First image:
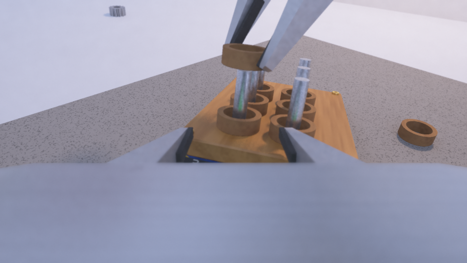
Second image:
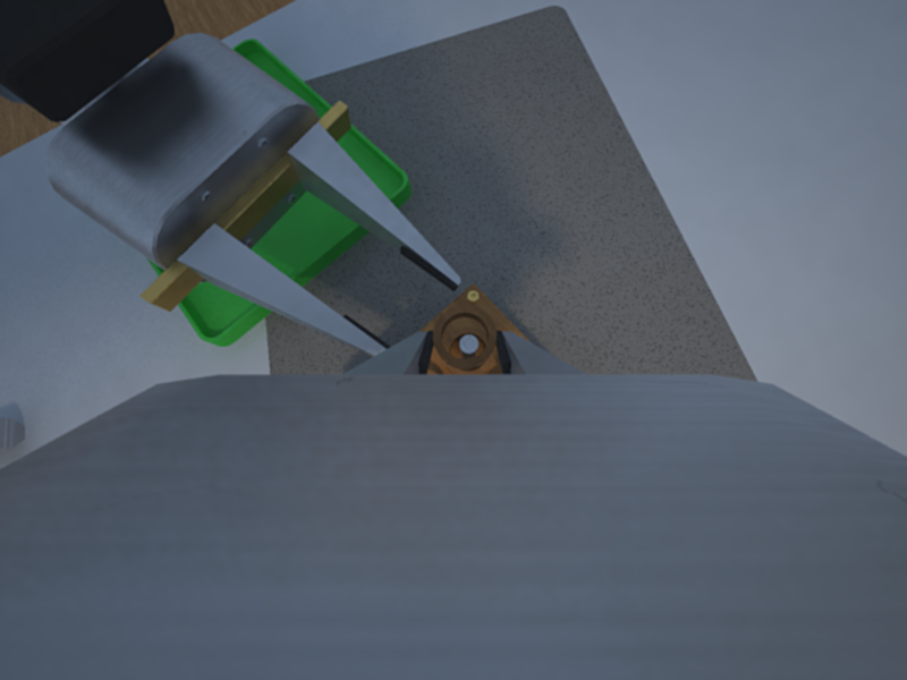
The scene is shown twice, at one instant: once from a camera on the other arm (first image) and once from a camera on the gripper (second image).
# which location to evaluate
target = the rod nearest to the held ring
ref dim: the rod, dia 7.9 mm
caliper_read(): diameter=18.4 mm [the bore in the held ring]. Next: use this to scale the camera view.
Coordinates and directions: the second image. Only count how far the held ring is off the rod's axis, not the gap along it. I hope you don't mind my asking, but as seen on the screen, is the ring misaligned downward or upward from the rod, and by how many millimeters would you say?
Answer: Upward, 1 mm
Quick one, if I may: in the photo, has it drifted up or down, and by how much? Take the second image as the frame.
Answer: Up, 1 mm
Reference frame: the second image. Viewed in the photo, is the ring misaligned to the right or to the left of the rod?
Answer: Left
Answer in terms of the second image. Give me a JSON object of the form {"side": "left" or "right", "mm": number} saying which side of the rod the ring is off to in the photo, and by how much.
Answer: {"side": "left", "mm": 2}
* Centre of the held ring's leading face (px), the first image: (245, 65)
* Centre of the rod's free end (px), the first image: (244, 69)
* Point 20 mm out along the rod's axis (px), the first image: (249, 30)
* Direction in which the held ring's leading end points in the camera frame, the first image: [-0.11, 0.91, 0.40]
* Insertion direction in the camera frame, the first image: [-0.11, 0.91, 0.41]
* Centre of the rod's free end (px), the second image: (468, 344)
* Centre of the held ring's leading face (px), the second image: (464, 339)
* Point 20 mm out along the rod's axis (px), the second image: (469, 335)
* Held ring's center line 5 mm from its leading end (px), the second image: (464, 337)
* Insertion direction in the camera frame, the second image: [0.00, 0.18, 0.98]
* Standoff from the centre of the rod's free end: 3 mm
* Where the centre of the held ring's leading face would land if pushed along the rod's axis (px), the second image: (464, 340)
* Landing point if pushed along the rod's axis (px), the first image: (244, 70)
